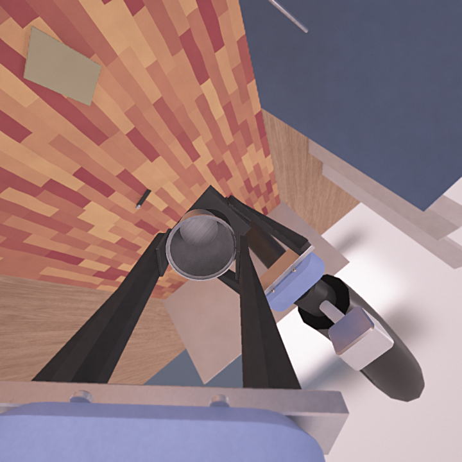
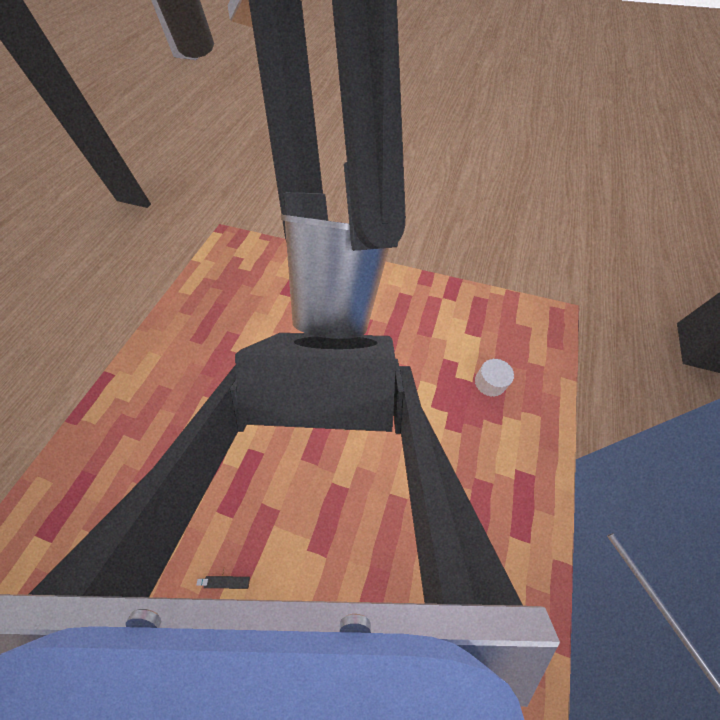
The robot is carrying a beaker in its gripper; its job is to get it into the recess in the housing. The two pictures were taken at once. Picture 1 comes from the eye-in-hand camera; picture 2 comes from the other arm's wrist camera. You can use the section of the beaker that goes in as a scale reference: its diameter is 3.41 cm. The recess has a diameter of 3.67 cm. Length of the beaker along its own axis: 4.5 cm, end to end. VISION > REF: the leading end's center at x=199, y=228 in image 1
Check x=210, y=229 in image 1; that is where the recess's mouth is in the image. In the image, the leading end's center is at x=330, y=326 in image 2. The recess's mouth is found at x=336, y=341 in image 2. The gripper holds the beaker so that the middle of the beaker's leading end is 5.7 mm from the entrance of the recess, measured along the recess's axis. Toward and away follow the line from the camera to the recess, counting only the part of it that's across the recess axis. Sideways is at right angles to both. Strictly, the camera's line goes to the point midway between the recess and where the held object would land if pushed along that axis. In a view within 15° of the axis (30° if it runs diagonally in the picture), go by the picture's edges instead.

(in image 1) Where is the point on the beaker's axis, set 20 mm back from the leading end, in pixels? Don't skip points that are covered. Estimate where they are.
x=200, y=236

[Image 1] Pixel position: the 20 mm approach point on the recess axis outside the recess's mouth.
x=207, y=237

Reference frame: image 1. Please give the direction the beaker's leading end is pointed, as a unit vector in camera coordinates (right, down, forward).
[-0.19, -0.33, 0.93]

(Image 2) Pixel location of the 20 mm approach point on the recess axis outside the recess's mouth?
x=336, y=295

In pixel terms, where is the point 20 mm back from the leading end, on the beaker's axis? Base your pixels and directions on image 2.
x=334, y=282

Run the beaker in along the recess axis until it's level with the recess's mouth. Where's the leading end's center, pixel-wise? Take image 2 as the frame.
x=329, y=338

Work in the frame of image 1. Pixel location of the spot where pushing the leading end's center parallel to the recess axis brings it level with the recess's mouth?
x=200, y=226

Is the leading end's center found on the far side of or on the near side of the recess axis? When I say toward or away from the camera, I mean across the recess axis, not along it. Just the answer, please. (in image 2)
far side

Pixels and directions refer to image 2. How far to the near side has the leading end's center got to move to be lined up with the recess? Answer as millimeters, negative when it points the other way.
9

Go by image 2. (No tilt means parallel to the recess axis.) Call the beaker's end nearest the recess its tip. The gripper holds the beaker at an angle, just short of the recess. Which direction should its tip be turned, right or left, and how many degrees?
Right, 5 degrees

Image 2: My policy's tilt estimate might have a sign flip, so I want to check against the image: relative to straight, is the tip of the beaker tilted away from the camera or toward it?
The tip is tilted away from the camera.
